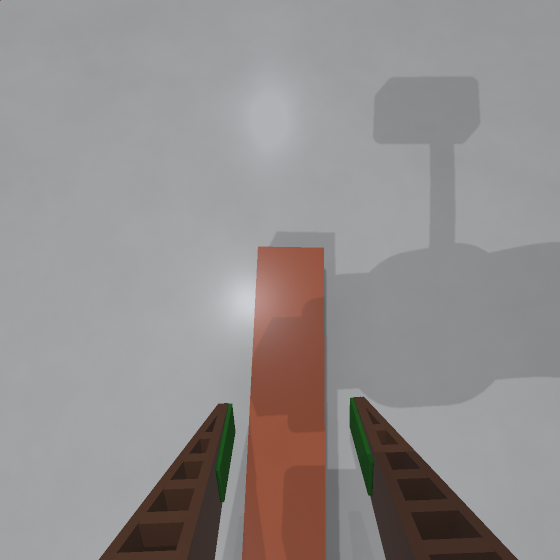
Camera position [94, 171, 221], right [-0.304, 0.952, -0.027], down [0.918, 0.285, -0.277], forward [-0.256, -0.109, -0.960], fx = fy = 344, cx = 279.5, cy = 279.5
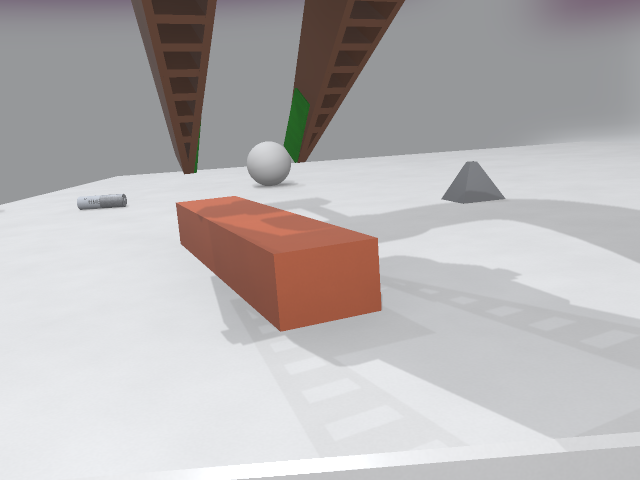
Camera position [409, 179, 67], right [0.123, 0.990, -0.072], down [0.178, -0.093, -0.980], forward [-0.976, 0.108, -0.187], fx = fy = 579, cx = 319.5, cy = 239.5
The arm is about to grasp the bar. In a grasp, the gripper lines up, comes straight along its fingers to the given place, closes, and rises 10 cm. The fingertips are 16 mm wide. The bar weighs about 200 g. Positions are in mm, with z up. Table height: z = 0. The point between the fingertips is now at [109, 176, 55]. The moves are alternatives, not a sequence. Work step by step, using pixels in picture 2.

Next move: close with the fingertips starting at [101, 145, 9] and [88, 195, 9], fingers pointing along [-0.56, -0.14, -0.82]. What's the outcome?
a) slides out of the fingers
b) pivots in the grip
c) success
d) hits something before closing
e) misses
Open fingertips: [192, 250] and [285, 237]
Their height above the table: 9 mm
Way in: clear.
The fingers overlap it by 28 mm from their tips.
Width at the pads: 40 mm
Once gripped, the pads press on it head-on.
Weight: about 200 g
Center of mass: [250, 241]
The pads can hold that.
Answer: c

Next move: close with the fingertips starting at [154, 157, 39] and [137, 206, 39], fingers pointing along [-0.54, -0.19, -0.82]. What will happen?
Open fingertips: [202, 205] and [310, 191]
Their height above the table: 39 mm
Way in: clear.
Between the pads: nothing. They close 8 mm short of it.
Answer: The fingers miss it, and close on air.

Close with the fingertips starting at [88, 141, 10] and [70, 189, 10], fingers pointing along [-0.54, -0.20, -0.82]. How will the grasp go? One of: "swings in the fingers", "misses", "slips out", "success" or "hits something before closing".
Open fingertips: [186, 244] and [273, 230]
Their height above the table: 10 mm
Way in: clear.
The fingers overlap it by 26 mm from their tips.
Width at the pads: 41 mm
Once gripped, the pads press on it about 5° from head-on.
Weight: about 200 g
Center of mass: [250, 241]
The pads can hold that.
Answer: success

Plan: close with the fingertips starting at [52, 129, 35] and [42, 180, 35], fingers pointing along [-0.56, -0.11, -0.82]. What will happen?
Open fingertips: [168, 194] and [252, 186]
Their height above the table: 35 mm
Way in: clear.
Between the pads: nothing. They close 4 mm short of it.
Answer: The fingers miss it, and close on air.

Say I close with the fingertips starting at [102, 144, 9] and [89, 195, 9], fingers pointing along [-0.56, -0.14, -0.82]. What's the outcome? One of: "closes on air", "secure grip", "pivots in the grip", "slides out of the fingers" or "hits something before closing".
Open fingertips: [191, 251] and [284, 238]
Their height above the table: 9 mm
Way in: clear.
The fingers overlap it by 29 mm from their tips.
Width at the pads: 40 mm
Once gripped, the pads press on it head-on.
Weight: about 200 g
Center of mass: [250, 241]
The pads can hold that.
Answer: secure grip
